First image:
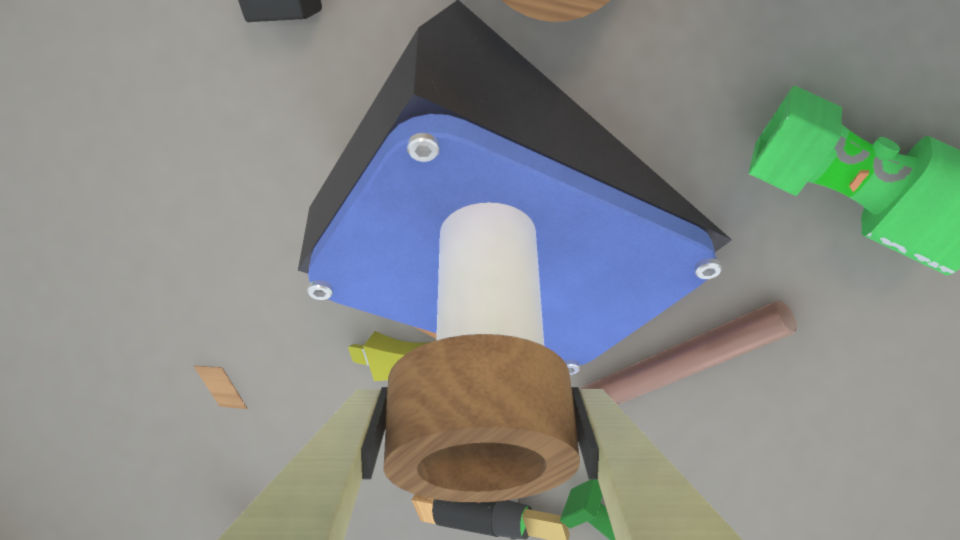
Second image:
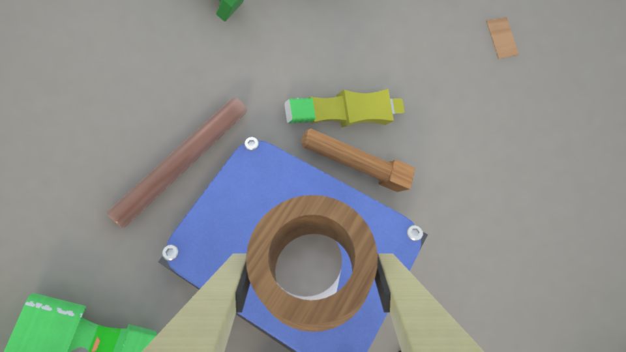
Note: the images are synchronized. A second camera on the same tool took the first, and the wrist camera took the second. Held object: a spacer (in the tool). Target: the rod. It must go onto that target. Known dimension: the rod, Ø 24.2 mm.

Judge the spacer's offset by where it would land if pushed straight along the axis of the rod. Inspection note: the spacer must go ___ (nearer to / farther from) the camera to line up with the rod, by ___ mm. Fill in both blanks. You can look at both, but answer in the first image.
Farther from, 4.2 mm
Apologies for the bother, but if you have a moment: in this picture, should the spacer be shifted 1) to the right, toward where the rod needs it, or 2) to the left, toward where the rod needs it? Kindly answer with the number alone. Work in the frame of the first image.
1
